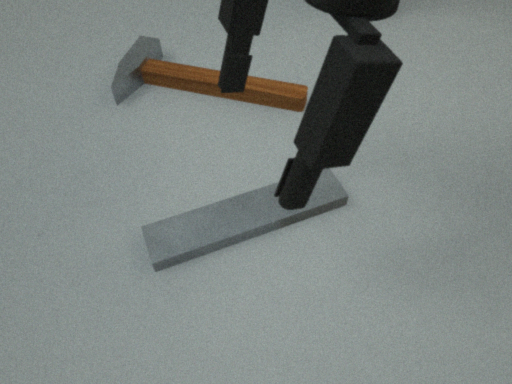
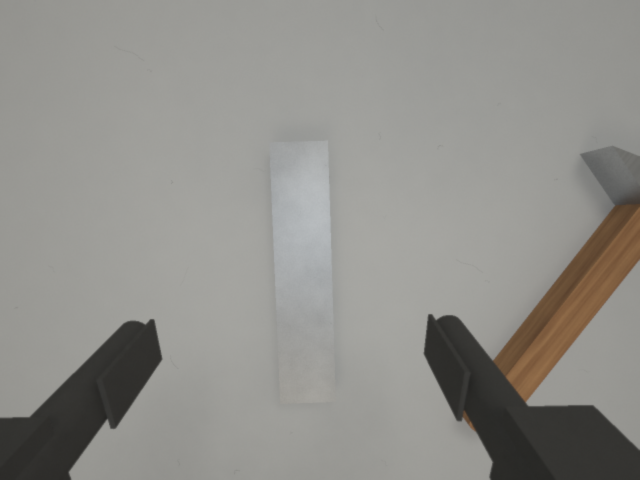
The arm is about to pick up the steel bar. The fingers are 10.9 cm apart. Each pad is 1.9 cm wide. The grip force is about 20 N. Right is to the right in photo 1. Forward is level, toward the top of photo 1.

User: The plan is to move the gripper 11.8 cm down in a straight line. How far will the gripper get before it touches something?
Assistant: About 9.9 cm
